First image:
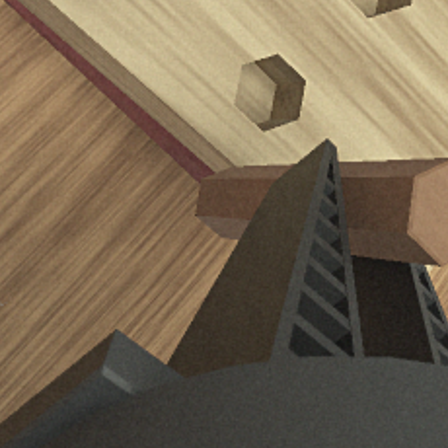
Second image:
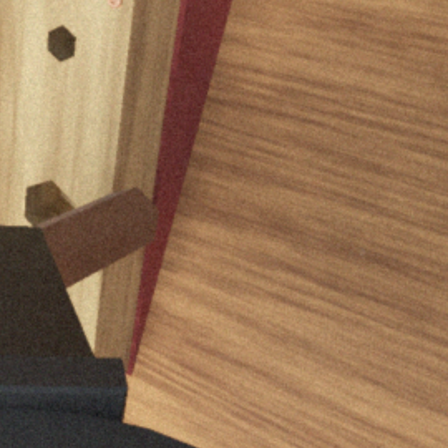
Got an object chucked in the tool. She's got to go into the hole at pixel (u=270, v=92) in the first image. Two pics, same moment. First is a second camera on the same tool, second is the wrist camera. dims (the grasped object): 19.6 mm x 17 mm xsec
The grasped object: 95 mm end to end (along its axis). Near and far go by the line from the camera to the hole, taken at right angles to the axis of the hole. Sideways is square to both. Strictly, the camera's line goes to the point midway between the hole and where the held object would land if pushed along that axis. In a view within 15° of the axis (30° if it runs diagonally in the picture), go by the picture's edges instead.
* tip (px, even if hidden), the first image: [226, 201]
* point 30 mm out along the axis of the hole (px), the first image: [313, 88]
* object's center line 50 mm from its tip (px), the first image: [319, 205]
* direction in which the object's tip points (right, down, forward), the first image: [-0.58, 0.05, 0.81]
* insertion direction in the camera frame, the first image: [-0.48, -0.01, 0.88]
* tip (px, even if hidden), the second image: [134, 215]
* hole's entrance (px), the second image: [49, 210]
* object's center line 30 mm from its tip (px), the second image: [73, 245]
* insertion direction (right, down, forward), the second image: [0.54, -0.35, 0.77]
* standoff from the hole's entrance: 2.7 mm
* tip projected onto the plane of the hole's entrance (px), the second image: [138, 212]
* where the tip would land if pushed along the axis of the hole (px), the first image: [223, 201]
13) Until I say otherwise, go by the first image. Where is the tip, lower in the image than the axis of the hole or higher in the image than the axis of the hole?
lower
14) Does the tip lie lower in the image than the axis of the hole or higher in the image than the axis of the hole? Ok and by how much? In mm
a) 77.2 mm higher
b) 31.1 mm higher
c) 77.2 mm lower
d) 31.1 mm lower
d
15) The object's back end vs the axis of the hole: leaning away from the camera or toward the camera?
away
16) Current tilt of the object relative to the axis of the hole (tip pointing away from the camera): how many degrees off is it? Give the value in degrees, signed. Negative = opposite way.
-6.4
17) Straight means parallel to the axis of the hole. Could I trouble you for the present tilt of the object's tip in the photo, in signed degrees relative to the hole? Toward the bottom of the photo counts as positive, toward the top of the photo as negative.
+3.9°
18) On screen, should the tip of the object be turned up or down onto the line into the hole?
up
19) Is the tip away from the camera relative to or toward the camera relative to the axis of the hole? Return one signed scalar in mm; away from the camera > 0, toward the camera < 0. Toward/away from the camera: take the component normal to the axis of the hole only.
-11.4
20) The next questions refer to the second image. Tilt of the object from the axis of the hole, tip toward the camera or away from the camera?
toward
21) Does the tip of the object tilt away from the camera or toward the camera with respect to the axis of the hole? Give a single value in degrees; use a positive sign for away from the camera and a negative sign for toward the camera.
-2.8
